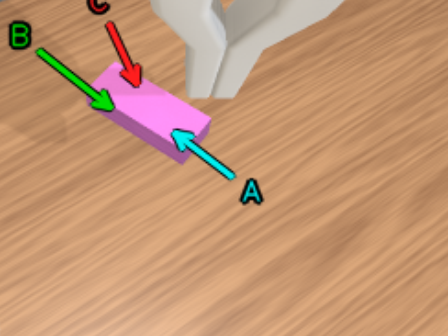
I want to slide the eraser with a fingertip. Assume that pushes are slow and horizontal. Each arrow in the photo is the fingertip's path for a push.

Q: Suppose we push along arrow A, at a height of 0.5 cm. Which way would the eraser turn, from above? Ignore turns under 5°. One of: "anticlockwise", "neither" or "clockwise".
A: neither
